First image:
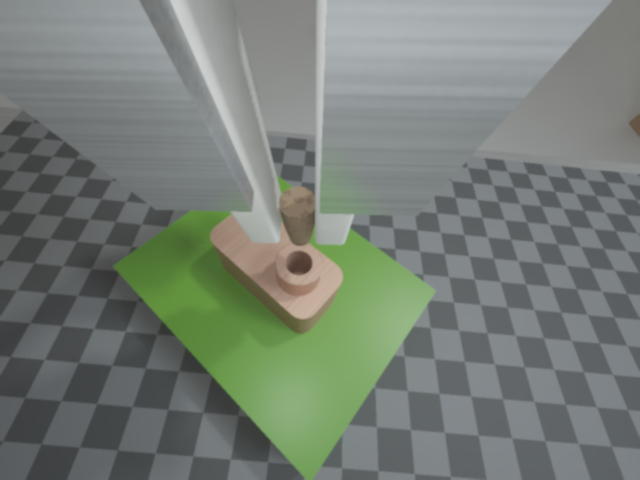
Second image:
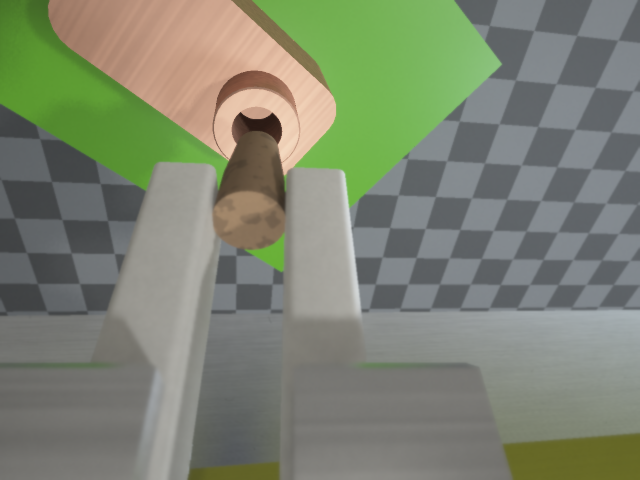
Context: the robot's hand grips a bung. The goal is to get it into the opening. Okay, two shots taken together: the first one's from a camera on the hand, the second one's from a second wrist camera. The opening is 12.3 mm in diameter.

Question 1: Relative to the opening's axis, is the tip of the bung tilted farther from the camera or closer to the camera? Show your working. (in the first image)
Tip at (300, 236)
20 mm back along its center line: (298, 209)
If it were straight, that would be at (302, 206)
The difference has a component of 3.3 px closer to the camera
At about 2.38 px/mm, that's 3.3 / 2.38 = 1.4 mm
Its rear end leans asin(1.4 / 20) = 4° that way, so its tip points farther from the camera
=> Farther
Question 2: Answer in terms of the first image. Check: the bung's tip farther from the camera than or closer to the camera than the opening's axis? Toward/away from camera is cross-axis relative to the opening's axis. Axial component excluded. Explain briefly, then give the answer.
The first image: tip at (300, 236), opening at (299, 262)
The second image: tip at (257, 150), opening at (257, 131)
Let g be the gap along the axis, d the offset away from the first image's camera, and s the offset to the right in the first image
s ≈ -0.1 mm
In the first image it looks 10.6 mm out along the axis: 0.43 g + 0.9 d = 10.6
In the second image it looks 3.9 mm out along the axis: 0.38 g - 0.93 d + 0.02 s = 3.9
Solving: g = 18.0 mm, d = 3.2 mm
=> Farther
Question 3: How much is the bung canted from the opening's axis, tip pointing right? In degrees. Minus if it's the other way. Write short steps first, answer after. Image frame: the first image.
Tip at (300, 236)
20 mm back along its center line: (298, 209)
If it were straight, that would be at (302, 206)
The difference has a component of 4.0 px left
At about 2.95 px/mm, that's 4.0 / 2.95 = 1.4 mm
Its rear end leans asin(1.4 / 20) = 4° that way, so its tip points right
=> 4
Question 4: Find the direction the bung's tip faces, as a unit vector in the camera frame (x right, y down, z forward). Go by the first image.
[0.00, 0.45, 0.89]
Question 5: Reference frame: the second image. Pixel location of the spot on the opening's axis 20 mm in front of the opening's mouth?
(258, 168)
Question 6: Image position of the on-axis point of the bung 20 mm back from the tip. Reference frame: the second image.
(251, 206)
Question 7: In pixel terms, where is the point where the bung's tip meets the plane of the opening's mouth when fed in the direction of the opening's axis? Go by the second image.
(256, 119)
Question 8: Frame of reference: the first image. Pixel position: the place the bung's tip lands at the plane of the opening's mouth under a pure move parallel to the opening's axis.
(299, 256)
